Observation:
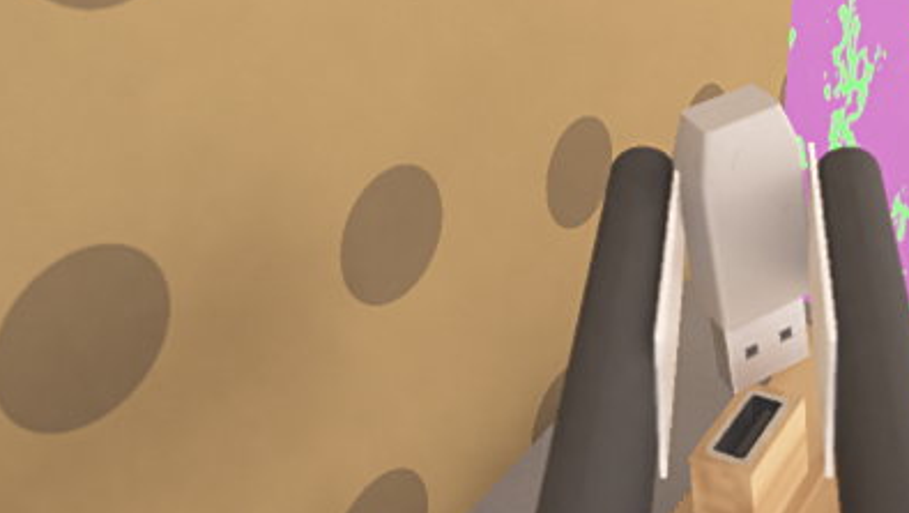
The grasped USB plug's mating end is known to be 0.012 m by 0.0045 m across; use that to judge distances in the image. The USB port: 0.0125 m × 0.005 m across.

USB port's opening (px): (748, 425)
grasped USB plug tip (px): (764, 366)
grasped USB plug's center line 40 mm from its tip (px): (730, 110)
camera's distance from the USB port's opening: 17.5 cm
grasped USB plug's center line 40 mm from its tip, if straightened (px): (747, 96)
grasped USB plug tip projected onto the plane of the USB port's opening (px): (768, 435)

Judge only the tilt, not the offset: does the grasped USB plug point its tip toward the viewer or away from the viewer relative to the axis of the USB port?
away

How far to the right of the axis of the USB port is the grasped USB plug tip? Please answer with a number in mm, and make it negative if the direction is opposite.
3

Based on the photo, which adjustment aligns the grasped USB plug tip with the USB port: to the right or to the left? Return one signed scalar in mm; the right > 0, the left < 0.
-3

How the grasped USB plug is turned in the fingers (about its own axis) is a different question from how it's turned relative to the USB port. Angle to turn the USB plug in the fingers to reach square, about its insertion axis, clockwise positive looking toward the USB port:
+30°

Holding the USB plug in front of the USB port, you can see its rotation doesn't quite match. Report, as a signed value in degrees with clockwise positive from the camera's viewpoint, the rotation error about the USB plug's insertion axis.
+33 degrees

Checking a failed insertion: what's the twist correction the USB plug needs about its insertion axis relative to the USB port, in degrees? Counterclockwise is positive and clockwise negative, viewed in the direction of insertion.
33°

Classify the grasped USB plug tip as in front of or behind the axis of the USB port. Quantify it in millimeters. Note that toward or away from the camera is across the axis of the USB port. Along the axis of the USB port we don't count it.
in front, 2 mm
